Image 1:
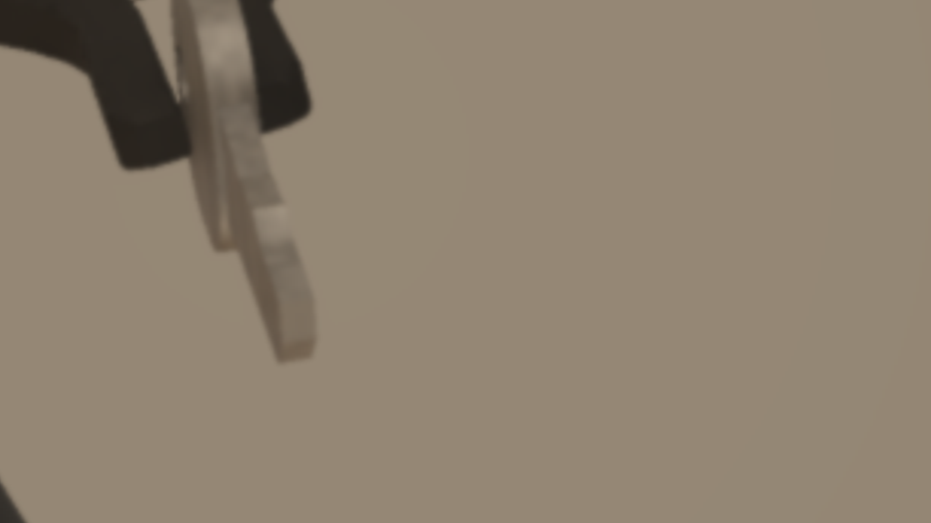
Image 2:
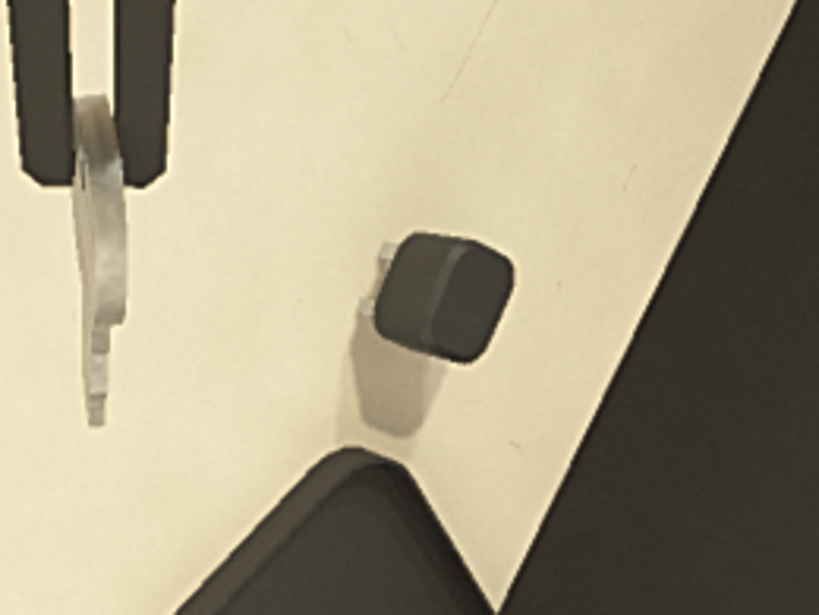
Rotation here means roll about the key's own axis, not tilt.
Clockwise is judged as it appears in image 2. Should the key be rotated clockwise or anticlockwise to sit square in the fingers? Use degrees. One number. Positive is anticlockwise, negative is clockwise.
-9
